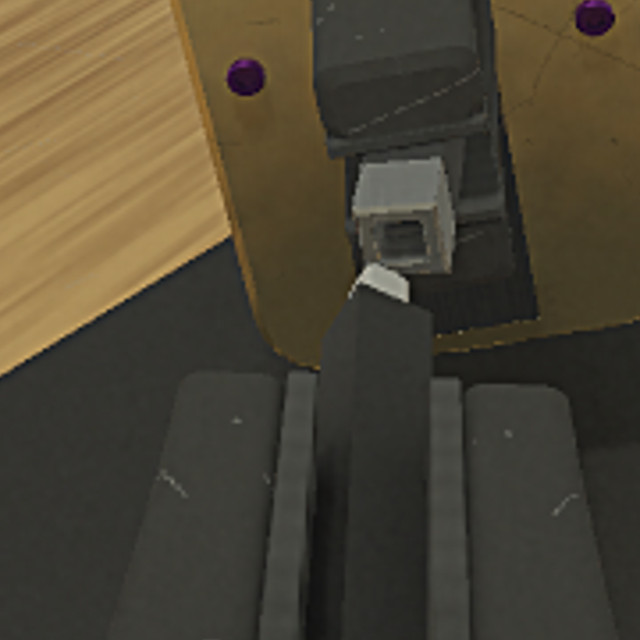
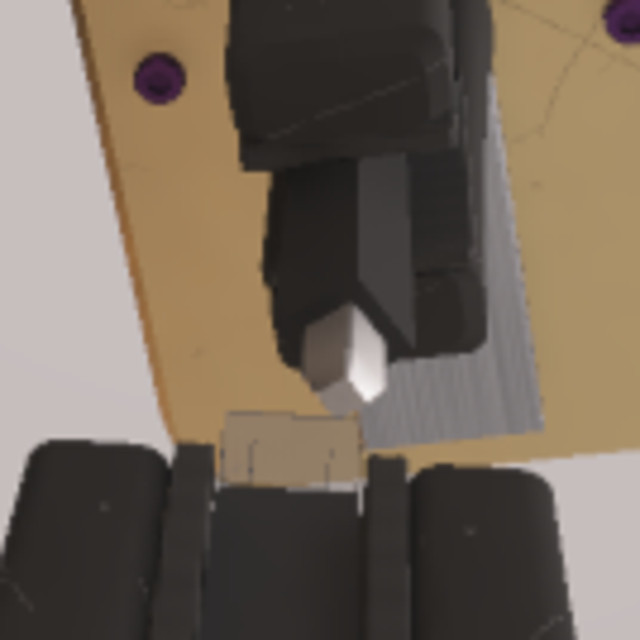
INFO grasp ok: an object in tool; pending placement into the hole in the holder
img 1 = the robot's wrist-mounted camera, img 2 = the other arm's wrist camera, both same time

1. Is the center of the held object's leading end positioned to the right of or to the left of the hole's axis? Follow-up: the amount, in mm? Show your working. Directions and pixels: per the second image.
Tip at (342, 398), hole at (290, 469)
Gap along the axis ≈ 7.8 mm
Pushed straight in, it lands at (341, 479)
Its miss has a component of 51.3 px to the right
Scale that way ≈ 19.19 px/mm
Offset = 51.3 / 19.19 = 2.7 mm
Answer: 2.7 mm right
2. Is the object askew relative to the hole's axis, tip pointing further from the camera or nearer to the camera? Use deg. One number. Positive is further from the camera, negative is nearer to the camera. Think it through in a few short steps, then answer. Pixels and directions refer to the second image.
Tip at (342, 398)
20 mm back along its center line: (348, 205)
If it were straight, that would be at (345, 233)
The difference has a component of 27.9 px nearer to the camera
At about 14.05 px/mm, that's 27.9 / 14.05 = 2.0 mm
Its back end leans asin(2.0 / 20) = 6° that way, so its tip points further from the camera
Answer: 6
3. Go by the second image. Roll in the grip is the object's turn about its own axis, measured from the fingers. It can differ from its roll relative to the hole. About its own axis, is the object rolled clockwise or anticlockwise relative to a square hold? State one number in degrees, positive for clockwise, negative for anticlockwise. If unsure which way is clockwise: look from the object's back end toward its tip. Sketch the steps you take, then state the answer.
Across its tip, its midline runs from (326, 407) to (358, 389)
Square in the fingers, that would run from (323, 400) to (361, 396)
So it's rolled about 26° clockwise
Answer: 26
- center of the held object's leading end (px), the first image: (378, 278)
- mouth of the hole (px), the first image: (400, 243)
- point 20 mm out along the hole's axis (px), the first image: (370, 419)
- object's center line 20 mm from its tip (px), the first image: (372, 471)
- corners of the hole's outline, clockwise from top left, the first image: (371, 224), (420, 220), (429, 261), (380, 265)
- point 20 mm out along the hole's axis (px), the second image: (301, 283)
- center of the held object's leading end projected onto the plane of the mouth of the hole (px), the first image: (390, 216)
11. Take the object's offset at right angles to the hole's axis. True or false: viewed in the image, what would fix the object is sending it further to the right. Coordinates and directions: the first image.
True
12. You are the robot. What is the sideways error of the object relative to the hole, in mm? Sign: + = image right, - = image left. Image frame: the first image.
-1.2 mm
